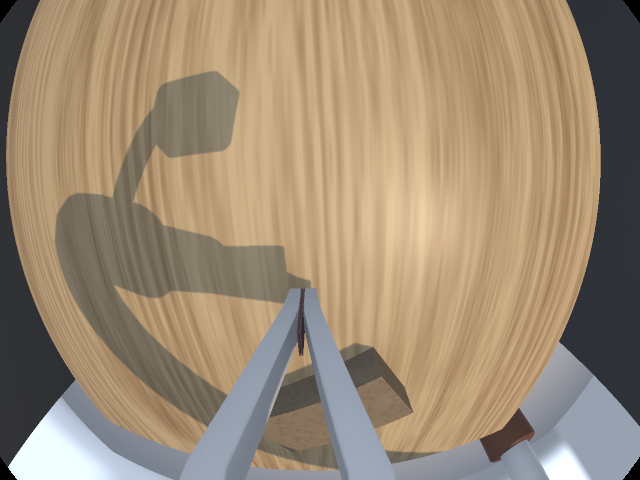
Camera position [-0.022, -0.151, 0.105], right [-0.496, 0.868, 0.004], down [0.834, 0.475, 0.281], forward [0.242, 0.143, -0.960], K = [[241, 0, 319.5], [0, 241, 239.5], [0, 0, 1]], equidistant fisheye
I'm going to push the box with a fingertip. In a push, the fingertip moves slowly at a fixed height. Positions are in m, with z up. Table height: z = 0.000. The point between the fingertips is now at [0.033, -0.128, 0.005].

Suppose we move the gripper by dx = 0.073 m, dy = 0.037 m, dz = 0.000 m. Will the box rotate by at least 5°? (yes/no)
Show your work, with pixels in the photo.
The push goes from [303, 300] to [301, 401].
In the photo, it goes mostly down.
The center of mass is at [327, 410]. Projected to the push's height, it's at [327, 403].
The push's line passes left of the center of mass.
Pushing down, left of the center of mass, turns it counterclockwise.
Answer: yes

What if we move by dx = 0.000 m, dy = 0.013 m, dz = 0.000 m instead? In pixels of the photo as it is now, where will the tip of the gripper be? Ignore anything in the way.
[327, 311]
